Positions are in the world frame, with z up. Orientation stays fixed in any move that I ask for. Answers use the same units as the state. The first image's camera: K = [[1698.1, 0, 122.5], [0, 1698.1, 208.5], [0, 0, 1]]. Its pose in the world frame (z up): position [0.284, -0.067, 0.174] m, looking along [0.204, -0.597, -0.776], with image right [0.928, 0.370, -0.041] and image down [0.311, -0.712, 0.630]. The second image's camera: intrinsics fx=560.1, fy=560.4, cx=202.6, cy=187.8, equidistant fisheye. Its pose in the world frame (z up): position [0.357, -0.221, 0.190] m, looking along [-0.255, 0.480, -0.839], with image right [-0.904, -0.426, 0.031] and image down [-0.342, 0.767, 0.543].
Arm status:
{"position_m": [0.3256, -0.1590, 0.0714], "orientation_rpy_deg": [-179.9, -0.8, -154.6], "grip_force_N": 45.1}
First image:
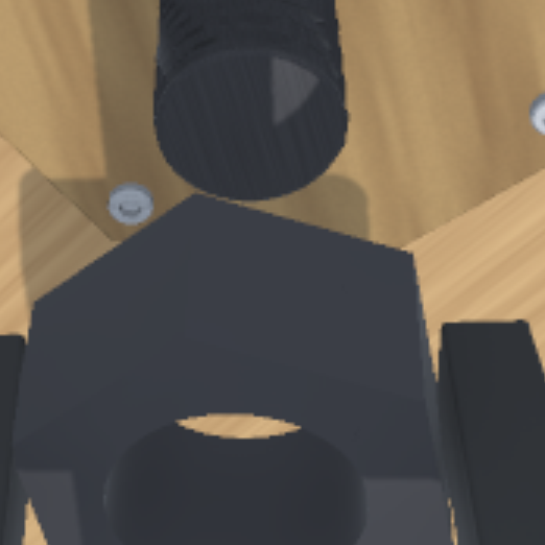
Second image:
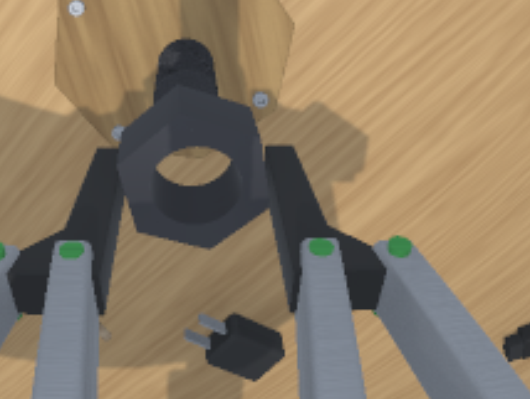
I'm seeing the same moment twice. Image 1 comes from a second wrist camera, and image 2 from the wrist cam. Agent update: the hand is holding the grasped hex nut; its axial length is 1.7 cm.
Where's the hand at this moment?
[0.3256, -0.1590, 0.0714]
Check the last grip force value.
45.1 N
